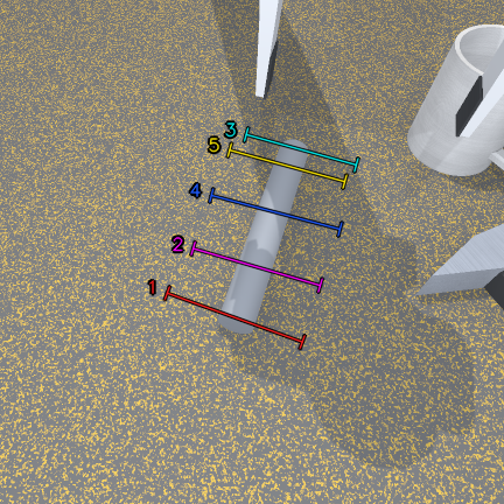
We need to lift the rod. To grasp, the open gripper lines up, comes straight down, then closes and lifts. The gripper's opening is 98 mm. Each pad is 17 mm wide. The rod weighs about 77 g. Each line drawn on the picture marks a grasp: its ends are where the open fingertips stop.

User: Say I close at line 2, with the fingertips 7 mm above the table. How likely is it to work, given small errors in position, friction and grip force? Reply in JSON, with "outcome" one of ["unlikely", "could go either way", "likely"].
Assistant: {"outcome": "likely"}
